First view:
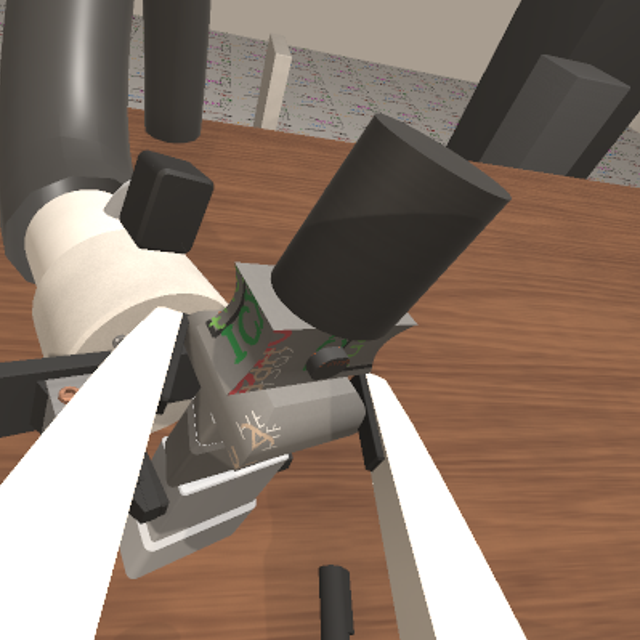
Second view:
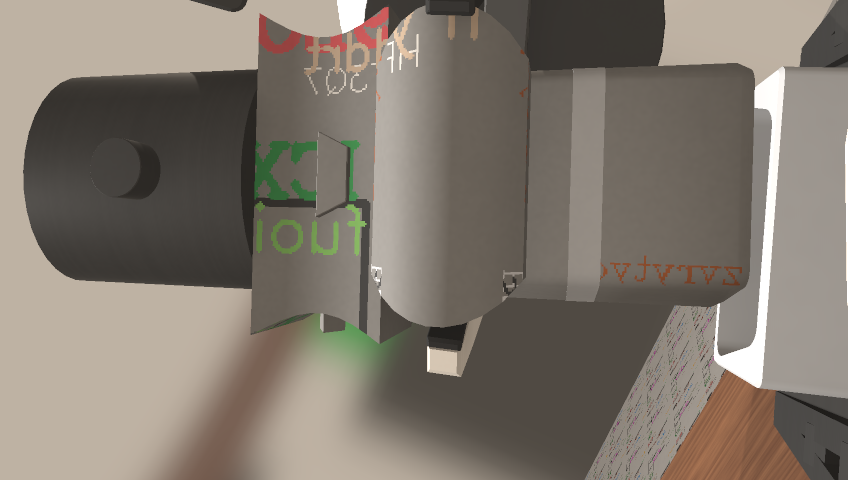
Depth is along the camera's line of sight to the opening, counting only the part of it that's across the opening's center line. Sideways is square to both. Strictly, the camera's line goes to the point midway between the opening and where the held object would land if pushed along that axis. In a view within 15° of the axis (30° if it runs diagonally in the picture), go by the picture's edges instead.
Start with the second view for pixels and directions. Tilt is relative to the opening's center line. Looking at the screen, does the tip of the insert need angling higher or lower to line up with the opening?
Lower
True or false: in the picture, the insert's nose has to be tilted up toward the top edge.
False
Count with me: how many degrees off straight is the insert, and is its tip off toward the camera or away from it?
2 degrees, toward the camera.
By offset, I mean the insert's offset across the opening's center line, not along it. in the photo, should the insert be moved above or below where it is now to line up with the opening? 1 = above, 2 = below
2
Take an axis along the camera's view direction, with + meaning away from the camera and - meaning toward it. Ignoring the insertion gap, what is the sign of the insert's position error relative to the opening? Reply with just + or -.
+
